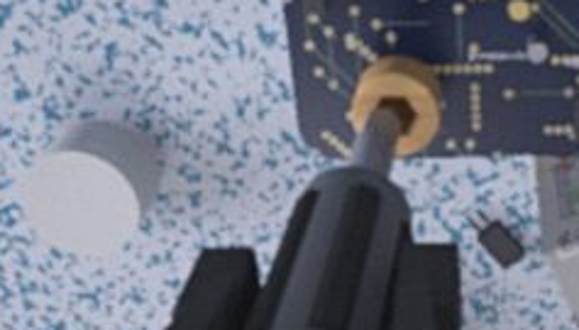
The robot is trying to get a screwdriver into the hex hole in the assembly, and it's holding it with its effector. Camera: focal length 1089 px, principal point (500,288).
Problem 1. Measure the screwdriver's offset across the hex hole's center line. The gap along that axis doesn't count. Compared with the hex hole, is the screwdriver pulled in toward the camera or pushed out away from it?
Pushed out

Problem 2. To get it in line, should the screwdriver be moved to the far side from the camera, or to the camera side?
To the camera side, 2.0 mm.

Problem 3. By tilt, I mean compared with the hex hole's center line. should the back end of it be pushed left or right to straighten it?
right

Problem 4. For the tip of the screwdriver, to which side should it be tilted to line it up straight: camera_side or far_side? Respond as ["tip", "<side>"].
["tip", "far_side"]

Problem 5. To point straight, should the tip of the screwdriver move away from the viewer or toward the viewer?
away

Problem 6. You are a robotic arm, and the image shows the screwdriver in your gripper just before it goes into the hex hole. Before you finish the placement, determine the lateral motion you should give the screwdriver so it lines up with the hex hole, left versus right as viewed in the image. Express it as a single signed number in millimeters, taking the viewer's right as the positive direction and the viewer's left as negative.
+2.1 mm

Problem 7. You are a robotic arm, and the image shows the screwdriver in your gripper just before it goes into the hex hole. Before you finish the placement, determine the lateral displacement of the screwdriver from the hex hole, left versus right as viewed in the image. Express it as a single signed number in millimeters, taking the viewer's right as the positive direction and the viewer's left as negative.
-2.1 mm

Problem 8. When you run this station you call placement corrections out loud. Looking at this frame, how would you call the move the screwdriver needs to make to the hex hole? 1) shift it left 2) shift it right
2
